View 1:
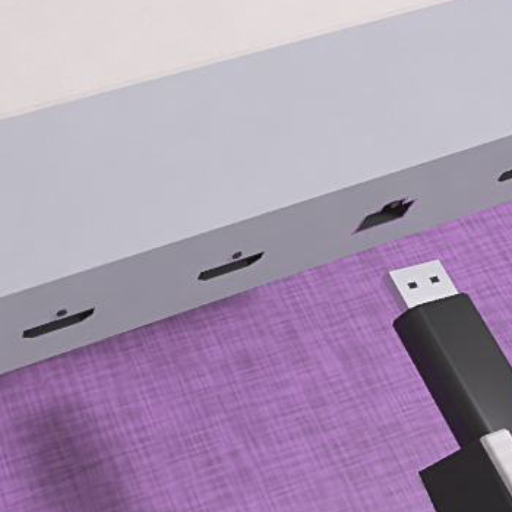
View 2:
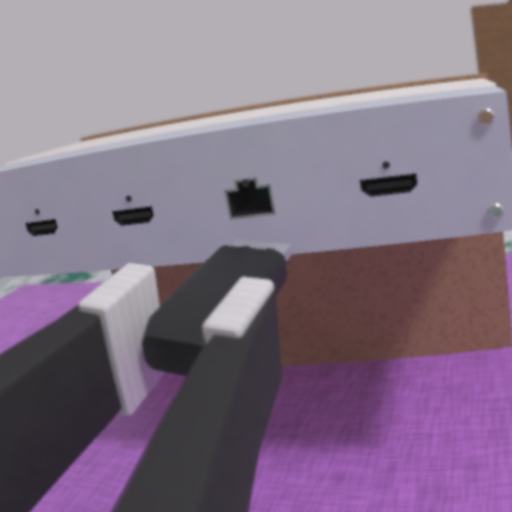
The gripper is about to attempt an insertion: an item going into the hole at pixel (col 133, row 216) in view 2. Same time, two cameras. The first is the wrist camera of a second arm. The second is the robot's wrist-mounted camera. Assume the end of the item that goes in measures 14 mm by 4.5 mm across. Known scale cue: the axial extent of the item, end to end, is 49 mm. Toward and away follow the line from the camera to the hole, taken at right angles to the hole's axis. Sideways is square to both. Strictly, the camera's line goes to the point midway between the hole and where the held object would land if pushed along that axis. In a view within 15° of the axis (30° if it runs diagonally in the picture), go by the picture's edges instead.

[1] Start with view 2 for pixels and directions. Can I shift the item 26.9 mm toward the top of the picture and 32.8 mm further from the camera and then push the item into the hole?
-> No. Swing the item's rear end 2° toward the top of the picture and 3° nearer to the camera, pivoting on its tip. Roll it 11° anticlockwise, as seen from its rear end. Then make that move, and push it straight in.
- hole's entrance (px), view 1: (229, 267)
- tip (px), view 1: (407, 269)
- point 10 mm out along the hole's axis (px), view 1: (254, 311)
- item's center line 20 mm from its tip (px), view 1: (456, 355)
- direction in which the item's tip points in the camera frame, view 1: [-0.35, -0.83, 0.43]
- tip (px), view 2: (264, 250)
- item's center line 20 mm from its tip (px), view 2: (234, 285)
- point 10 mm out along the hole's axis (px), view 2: (114, 226)
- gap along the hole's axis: 8.9 mm
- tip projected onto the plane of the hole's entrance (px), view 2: (274, 239)
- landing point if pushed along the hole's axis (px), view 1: (385, 235)

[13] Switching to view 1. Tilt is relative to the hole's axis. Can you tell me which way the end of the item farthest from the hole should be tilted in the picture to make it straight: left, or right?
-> Right

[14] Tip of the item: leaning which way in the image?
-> Right
